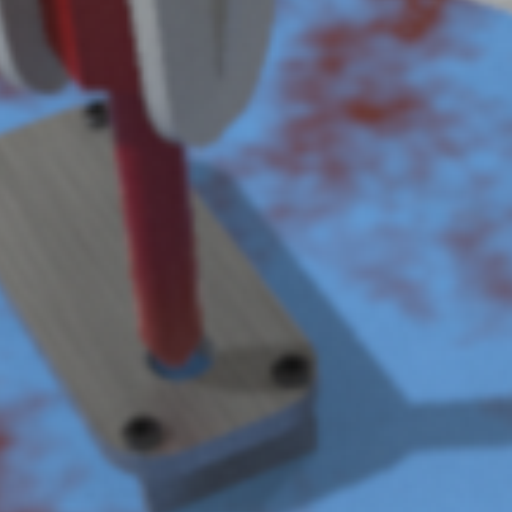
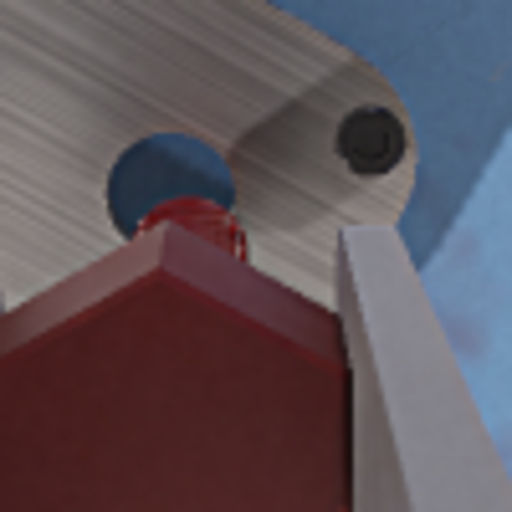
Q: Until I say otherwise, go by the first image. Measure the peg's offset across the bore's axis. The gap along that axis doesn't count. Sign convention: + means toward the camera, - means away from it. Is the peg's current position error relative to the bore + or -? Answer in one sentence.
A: The error is +.
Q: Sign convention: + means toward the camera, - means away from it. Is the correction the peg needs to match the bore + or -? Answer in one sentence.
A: The correction is -.
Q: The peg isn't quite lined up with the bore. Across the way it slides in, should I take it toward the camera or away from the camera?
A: away
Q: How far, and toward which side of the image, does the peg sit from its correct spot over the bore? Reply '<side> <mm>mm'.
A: left 0.8mm
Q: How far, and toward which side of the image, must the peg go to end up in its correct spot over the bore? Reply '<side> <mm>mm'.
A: right 0.8mm
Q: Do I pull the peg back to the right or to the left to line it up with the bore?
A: right
